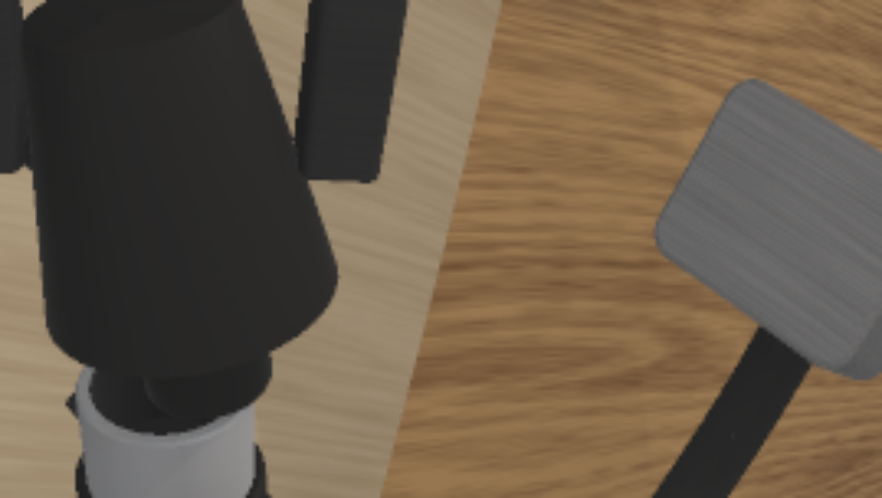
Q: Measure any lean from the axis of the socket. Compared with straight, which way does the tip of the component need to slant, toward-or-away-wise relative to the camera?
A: Away from the camera
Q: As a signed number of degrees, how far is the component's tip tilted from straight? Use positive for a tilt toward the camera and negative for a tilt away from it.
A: +4.0°
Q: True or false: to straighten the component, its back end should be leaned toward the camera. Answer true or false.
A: true
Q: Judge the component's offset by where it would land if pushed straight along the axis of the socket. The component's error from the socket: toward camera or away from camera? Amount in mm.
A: Toward camera, 2 mm.
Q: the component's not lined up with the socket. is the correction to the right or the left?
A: to the left
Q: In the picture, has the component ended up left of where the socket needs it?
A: No
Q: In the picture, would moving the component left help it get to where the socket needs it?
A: Yes
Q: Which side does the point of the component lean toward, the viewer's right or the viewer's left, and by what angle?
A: The viewer's right, 7.5°
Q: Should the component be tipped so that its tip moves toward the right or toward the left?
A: Its tip should move toward the left.
